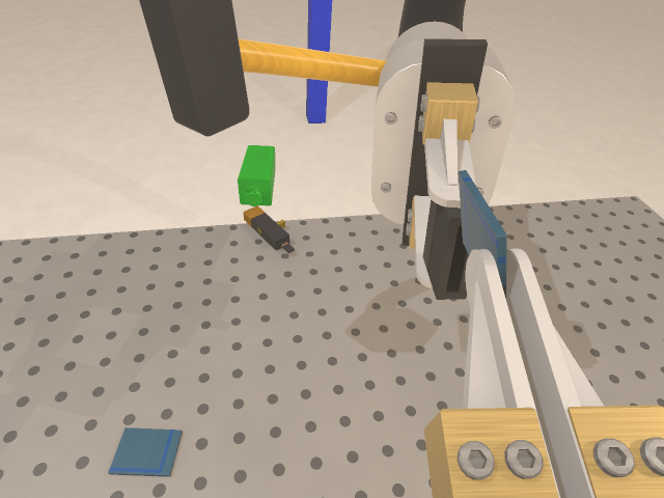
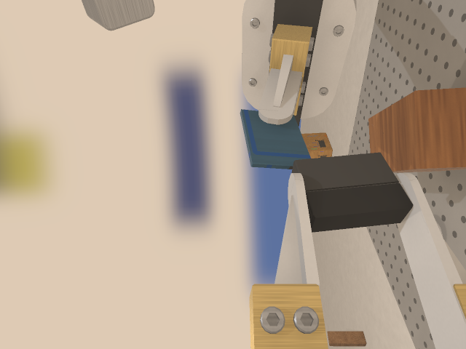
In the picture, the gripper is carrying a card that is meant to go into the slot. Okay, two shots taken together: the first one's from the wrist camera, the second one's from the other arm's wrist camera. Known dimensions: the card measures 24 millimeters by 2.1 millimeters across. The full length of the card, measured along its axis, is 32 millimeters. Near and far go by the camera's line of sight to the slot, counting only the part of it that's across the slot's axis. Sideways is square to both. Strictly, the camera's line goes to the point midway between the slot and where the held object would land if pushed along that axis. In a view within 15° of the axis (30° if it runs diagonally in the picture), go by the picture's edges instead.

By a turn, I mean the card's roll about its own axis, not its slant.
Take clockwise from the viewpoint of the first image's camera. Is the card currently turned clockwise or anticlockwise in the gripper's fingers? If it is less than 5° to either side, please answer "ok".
anticlockwise
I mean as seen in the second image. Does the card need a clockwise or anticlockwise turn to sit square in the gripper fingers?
anticlockwise
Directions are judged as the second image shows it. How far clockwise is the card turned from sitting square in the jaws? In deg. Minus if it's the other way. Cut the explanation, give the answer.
13
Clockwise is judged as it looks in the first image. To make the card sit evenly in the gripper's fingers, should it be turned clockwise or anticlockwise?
clockwise
